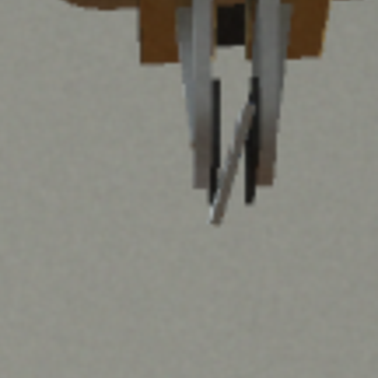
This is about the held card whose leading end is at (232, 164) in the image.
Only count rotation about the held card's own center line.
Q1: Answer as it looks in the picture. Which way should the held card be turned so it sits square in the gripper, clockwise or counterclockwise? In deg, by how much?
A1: 15° counterclockwise
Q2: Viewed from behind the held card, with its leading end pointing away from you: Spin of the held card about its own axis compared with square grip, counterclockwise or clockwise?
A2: counterclockwise
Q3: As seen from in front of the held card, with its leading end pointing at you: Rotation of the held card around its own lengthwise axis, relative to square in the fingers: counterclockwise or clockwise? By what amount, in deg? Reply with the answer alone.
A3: 15° clockwise
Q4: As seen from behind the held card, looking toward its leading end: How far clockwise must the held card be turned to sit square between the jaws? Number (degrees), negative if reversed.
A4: 15
